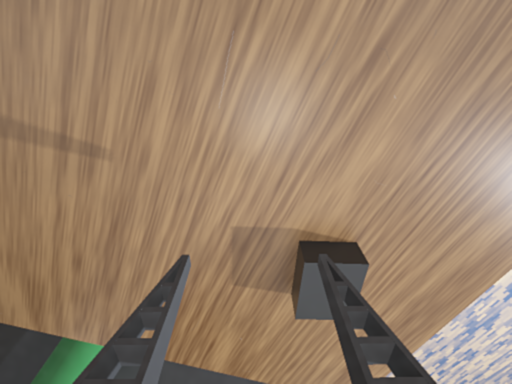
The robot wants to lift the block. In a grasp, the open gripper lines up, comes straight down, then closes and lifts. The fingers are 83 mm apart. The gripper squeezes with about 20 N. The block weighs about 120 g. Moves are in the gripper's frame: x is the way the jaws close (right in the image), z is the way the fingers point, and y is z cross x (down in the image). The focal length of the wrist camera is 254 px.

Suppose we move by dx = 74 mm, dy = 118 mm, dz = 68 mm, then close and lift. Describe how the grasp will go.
It's held firmly, and lifts cleanly.

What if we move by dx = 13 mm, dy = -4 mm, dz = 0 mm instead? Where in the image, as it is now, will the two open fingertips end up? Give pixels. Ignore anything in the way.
[209, 255] and [339, 254]

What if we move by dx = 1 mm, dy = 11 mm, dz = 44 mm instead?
[205, 232] and [306, 232]

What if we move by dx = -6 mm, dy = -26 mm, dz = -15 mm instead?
[168, 242] and [319, 241]

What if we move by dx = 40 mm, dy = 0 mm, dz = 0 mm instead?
[251, 259] and [379, 259]

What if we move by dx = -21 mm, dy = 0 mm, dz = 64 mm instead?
[182, 209] and [277, 209]

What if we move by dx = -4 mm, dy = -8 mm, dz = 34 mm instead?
[193, 219] and [304, 219]

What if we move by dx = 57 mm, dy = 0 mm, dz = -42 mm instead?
[286, 317] and [450, 316]

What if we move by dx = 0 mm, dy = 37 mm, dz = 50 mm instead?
[207, 252] and [301, 252]
